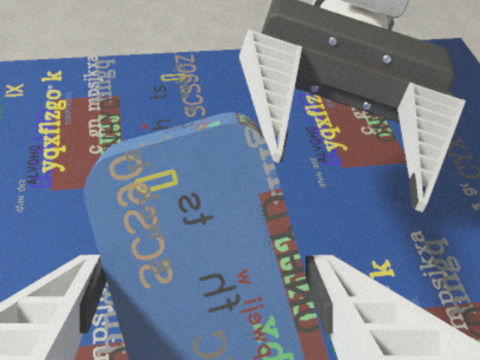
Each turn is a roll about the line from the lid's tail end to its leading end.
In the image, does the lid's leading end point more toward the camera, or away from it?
Away

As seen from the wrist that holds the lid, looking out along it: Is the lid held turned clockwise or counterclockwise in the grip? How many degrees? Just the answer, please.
Counterclockwise, 15.7°

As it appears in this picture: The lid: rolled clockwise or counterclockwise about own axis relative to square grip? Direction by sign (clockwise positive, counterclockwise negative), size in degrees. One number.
-15.7
